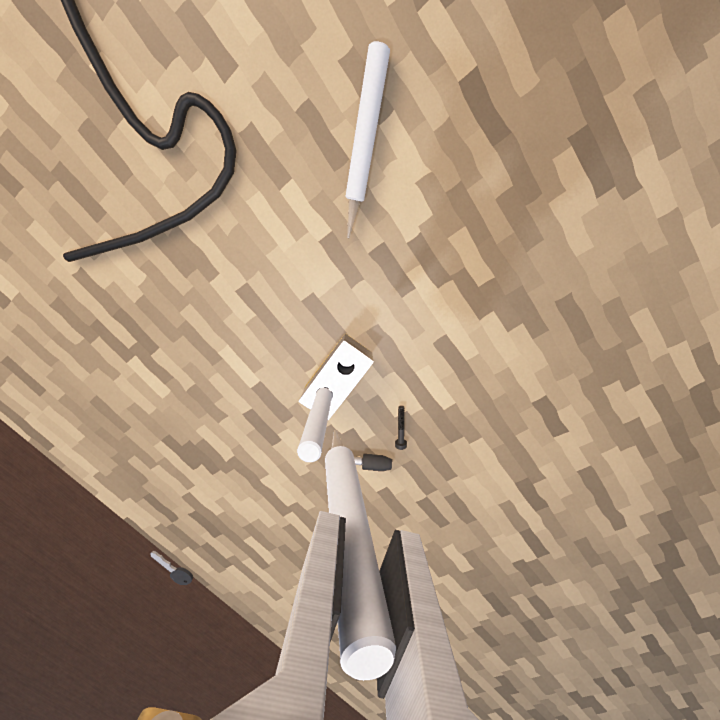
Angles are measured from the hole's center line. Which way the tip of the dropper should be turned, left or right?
It should be turned to the right.
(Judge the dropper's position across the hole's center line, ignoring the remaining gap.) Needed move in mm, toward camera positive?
7.5 mm
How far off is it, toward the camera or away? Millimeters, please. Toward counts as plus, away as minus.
-7.5 mm
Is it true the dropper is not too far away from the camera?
No
